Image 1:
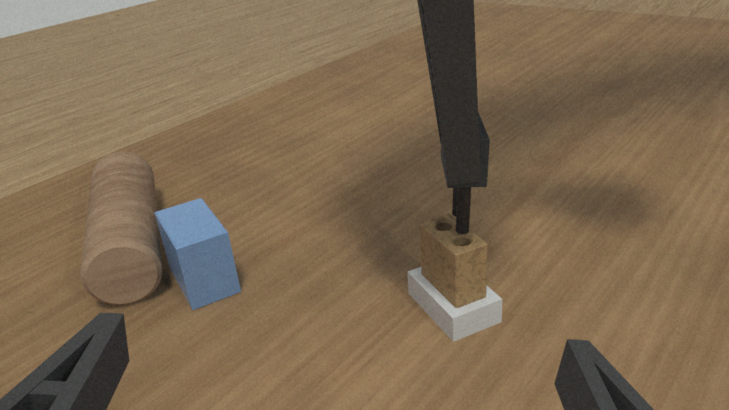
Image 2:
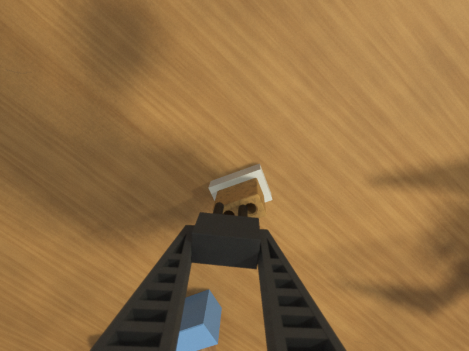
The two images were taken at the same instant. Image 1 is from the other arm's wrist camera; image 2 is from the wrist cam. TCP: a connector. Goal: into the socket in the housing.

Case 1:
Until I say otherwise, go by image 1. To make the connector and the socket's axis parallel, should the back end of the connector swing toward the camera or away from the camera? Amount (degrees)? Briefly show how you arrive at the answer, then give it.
If it were straight, the connector would be seen about 59° from end-on
It's seen about 60° from end-on
Its back end leans 60 - 59 = 1° away from the camera, so its tip points toward the camera
Answer: toward, 1°
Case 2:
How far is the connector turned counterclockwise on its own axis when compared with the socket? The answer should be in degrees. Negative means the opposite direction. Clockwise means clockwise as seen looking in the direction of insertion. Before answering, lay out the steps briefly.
Across its tip, its midline runs from (454, 222) to (466, 222)
Matched to the socket, that would run from (455, 223) to (465, 220)
So it's rolled about 26° clockwise
Answer: -26
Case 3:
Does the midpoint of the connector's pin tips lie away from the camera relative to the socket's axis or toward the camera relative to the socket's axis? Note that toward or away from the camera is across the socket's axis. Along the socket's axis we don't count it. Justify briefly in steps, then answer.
Image 1: tip at (460, 222), socket at (452, 232)
Image 2: tip at (231, 207), socket at (239, 212)
Let g be the gap along the axis, d the offset away from image 1's camera, and s the offset to the right in image 1
s ≈ 2.9 mm
In image 1 it looks 3.8 mm out along the axis: 0.85 g + 0.53 d = 3.8
In image 2 it looks -4.3 mm across the axis (right is positive): -0.99 d + 0.14 s = -4.3
Solving: g = 1.5 mm, d = 4.8 mm
Answer: away
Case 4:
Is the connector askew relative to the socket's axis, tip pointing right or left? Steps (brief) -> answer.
Tip at (460, 222)
10 mm back along its center line: (461, 198)
If it were straight, that would be at (460, 198)
The difference has a component of 1.1 px right
At about 2.84 px/mm, that's 1.1 / 2.84 = 0.4 mm
Its back end leans asin(0.4 / 10) = 2° that way, so its tip points left
Answer: left
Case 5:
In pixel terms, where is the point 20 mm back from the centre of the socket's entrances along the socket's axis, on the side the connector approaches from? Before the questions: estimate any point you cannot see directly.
(451, 183)
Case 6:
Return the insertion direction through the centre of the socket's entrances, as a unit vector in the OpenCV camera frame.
[0.08, 0.87, 0.48]
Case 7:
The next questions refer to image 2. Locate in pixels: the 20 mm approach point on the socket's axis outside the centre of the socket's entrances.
(238, 234)
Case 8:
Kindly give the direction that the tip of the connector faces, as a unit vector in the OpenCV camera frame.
[0.05, -0.32, 0.95]
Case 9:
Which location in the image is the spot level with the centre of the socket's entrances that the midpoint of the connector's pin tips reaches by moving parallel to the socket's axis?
(231, 206)
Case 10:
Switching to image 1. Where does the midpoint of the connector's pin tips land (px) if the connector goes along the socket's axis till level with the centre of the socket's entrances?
(460, 225)
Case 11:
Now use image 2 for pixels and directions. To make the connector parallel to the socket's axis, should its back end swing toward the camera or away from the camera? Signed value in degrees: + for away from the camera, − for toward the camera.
2
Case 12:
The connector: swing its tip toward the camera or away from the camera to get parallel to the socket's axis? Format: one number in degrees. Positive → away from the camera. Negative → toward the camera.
-2
